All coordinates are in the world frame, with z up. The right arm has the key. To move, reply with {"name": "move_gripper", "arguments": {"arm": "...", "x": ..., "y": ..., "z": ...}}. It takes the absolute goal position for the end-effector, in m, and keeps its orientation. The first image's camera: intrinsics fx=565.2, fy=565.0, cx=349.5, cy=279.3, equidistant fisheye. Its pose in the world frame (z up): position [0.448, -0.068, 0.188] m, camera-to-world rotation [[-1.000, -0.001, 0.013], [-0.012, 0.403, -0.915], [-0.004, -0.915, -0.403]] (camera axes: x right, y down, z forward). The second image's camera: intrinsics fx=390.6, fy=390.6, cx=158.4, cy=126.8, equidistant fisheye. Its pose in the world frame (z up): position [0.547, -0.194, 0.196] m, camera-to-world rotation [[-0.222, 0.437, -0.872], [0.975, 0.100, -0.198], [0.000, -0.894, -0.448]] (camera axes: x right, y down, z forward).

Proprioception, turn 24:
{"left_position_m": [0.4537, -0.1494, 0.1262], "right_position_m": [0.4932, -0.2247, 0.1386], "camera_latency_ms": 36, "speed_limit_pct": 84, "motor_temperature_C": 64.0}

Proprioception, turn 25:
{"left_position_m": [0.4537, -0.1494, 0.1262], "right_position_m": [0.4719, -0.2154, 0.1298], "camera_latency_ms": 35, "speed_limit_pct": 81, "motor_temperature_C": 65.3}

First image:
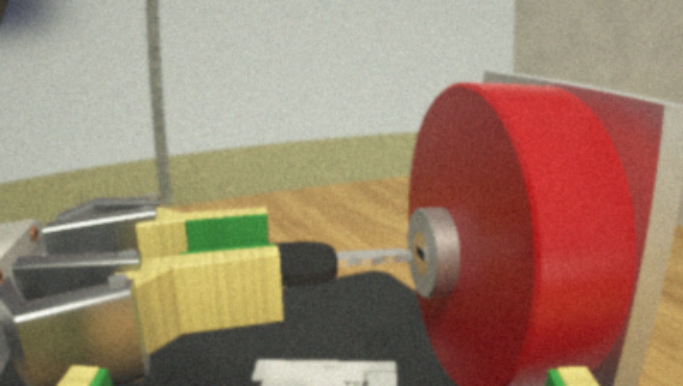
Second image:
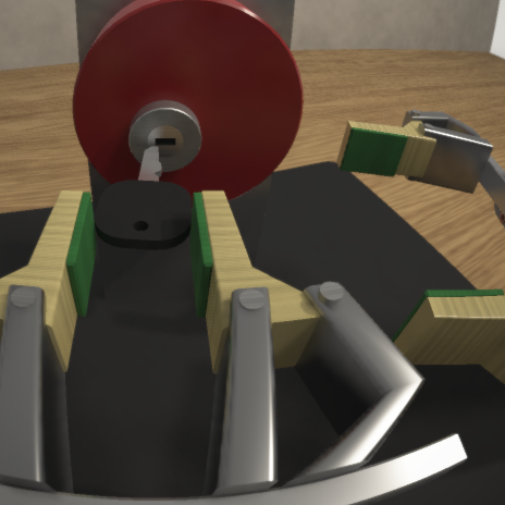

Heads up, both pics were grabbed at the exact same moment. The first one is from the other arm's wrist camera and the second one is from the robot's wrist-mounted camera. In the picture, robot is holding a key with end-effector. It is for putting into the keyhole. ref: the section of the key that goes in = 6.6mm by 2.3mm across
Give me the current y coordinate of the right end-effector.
-0.2154
